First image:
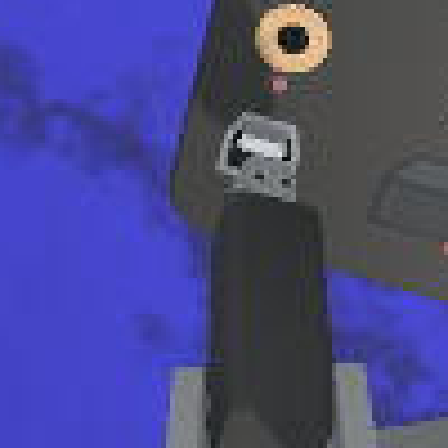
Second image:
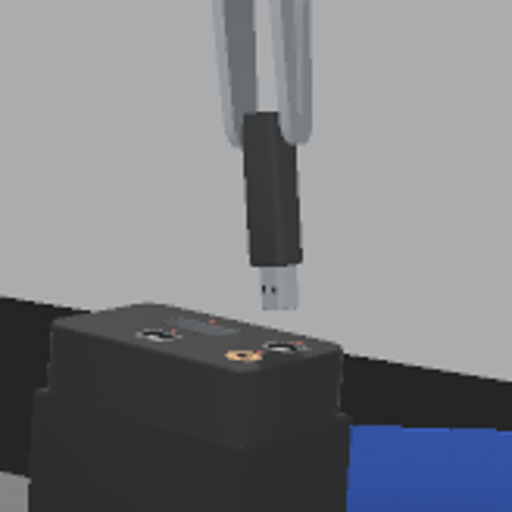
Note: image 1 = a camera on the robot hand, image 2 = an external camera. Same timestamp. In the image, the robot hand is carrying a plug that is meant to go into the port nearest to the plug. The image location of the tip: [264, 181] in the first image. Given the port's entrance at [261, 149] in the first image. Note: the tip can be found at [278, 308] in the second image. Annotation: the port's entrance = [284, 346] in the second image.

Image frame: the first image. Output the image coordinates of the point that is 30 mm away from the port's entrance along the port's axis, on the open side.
[226, 260]
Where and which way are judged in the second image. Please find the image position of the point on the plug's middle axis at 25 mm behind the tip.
[273, 216]
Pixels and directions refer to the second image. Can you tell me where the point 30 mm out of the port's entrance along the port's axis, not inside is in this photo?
[291, 238]
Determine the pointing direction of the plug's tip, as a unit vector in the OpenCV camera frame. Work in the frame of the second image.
[0.06, 1.00, 0.02]
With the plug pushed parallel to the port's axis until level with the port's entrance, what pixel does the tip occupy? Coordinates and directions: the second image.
[276, 346]
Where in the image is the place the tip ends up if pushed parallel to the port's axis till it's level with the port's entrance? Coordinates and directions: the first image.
[275, 147]
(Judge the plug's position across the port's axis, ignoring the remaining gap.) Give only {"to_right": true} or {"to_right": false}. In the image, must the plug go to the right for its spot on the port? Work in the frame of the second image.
{"to_right": true}
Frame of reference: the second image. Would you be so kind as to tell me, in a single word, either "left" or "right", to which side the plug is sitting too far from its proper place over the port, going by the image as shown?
left
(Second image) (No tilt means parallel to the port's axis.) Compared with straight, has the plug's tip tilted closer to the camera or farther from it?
Closer to the camera.
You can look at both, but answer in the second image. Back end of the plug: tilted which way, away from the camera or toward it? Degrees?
Away from the camera, 5°
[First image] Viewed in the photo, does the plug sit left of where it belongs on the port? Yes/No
No
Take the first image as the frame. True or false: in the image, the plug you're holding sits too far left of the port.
False
